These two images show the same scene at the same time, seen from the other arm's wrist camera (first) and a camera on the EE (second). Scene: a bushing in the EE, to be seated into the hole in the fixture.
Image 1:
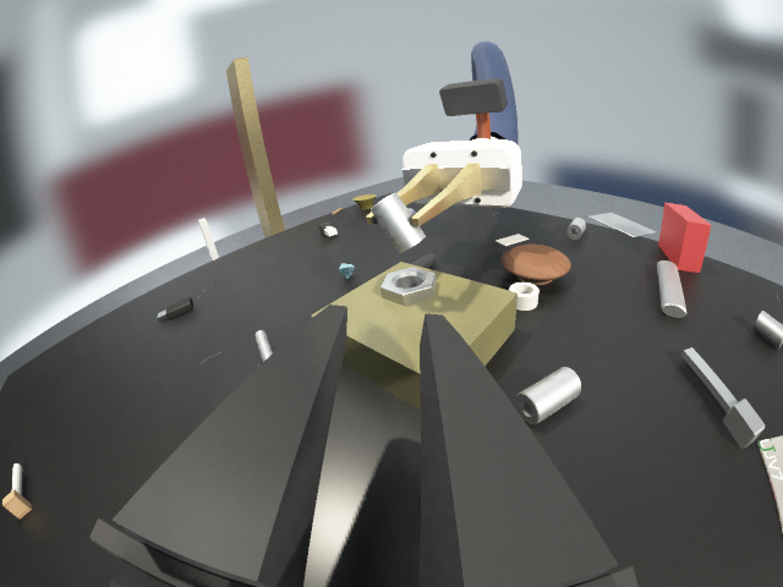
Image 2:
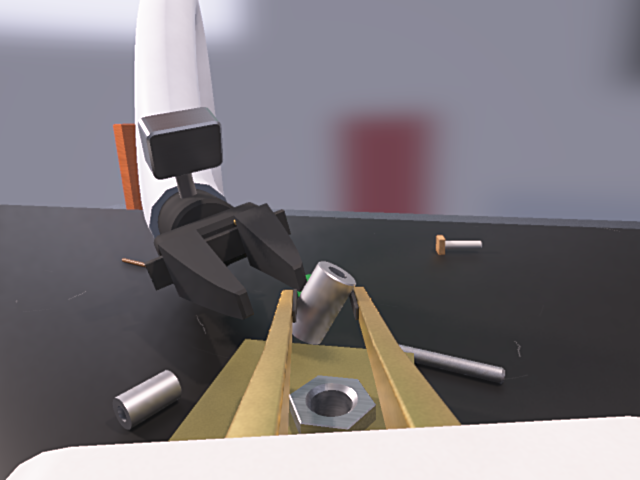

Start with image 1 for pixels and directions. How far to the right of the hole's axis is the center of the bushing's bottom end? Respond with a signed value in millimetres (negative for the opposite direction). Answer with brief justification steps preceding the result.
Bottom at x=412, y=244, hole at x=408, y=279
Gap along the axis ≈ 26.8 mm
Pushed straight in, it lands at x=417, y=288
Its miss has a component of 8.6 px right
Scale that way ≈ 1.7 px/mm
Offset = 8.6 / 1.7 = 5.1 mm
Answer: 5.1
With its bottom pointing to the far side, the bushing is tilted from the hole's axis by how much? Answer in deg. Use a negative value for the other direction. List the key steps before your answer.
If it were straight, the bushing would be seen about 69° from end-on
It's seen about 85° from end-on
Its top leans 85 - 69 = 16° to the far side, so its bottom points to the near side
Answer: -16
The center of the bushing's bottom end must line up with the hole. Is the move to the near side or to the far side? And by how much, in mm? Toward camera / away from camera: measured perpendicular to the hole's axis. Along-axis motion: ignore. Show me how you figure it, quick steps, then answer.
Image 1: bottom at x=412, y=244, hole at x=408, y=279
Image 2: bottom at x=303, y=330, hole at x=331, y=399
Let g be the gap along the axis, d the offset away from image 1's camera, and s the offset to the right in image 1
s ≈ 5.0 mm
In image 1 it looks 18.2 mm out along the axis: 0.89 g + 0.46 d - 0.01 s = 18.2
In image 2 it looks 25.9 mm out along the axis: 0.8 g - 0.51 d - 0.31 s = 25.9
Solving: g = 26.7 mm, d = -12.0 mm
Answer: 12.0 mm to the far side
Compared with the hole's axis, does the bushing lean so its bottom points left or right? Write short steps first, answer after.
Bottom at x=412, y=244
20 mm back along its center line: x=391, y=213
If it were straight, that would be at x=408, y=208
The difference has a component of 17.0 px left
At about 1.92 px/mm, that's 17.0 / 1.92 = 8.9 mm
Its top leans asin(8.9 / 20) = 26° that way, so its bottom points right
Answer: right
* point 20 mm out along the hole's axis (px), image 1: x=404, y=249
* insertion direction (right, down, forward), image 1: [0.14, 0.86, 0.49]
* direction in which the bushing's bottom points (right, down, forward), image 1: [0.56, 0.81, 0.18]
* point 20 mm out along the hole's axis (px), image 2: x=330, y=355
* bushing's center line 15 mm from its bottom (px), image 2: x=321, y=300
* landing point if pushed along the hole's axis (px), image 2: x=306, y=388
